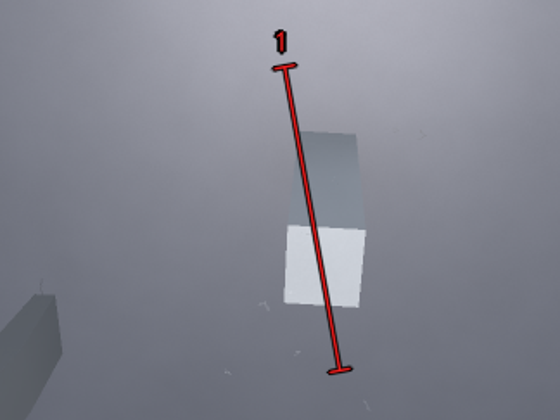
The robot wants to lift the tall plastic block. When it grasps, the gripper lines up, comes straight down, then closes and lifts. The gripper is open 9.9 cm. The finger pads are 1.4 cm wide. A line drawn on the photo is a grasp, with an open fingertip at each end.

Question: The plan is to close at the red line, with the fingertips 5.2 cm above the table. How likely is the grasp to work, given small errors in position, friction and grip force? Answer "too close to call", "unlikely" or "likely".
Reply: likely
